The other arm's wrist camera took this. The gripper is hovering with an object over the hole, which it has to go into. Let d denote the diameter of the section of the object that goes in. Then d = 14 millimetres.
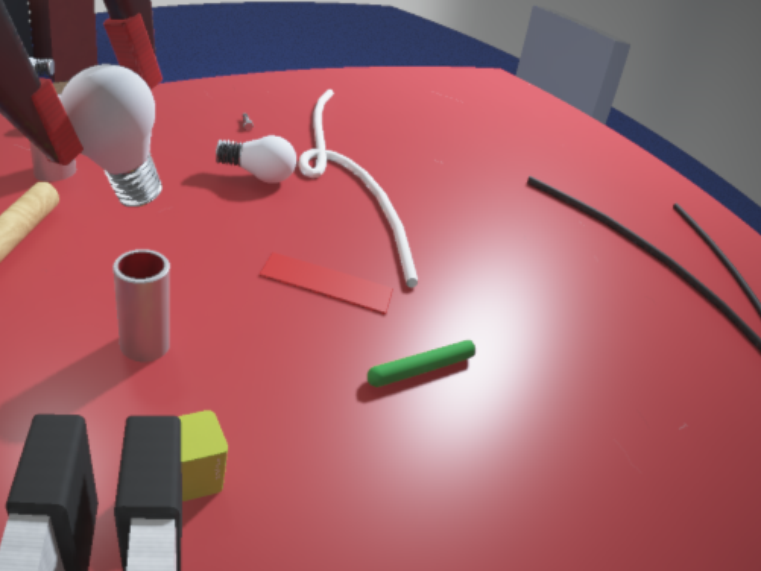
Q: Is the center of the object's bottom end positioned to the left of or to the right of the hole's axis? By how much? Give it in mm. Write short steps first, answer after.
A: Bottom at (140, 192), hole at (141, 264)
Gap along the axis ≈ 27.3 mm
Pushed straight in, it lands at (143, 265)
Its miss has a component of 1.8 px right
Scale that way ≈ 3.07 px/mm
Offset = 1.8 / 3.07 = 0.6 mm
So: 0.6 mm right
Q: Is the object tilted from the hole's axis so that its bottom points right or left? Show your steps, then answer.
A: Bottom at (140, 192)
30 mm back along its center line: (106, 112)
If it were straight, that would be at (137, 98)
The difference has a component of 31.6 px left
At about 3.74 px/mm, that's 31.6 / 3.74 = 8.4 mm
Its top leans asin(8.4 / 30) = 16° that way, so its bottom points right
So: right
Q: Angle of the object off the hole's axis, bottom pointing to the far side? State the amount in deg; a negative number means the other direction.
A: 11
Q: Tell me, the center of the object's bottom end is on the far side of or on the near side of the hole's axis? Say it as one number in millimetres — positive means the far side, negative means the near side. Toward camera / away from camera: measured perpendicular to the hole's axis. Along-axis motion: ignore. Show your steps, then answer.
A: Bottom at (140, 192), hole at (141, 264)
Gap along the axis ≈ 27.3 mm
Pushed straight in, it lands at (143, 265)
Its miss has a component of 1.0 px to the near side
Scale that way ≈ 1.81 px/mm
Offset = 1.0 / 1.81 = 0.6 mm
So: -0.6
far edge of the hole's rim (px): (140, 251)
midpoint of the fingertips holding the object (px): (107, 117)
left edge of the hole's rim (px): (117, 266)
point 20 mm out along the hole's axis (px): (139, 212)
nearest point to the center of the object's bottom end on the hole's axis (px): (138, 191)
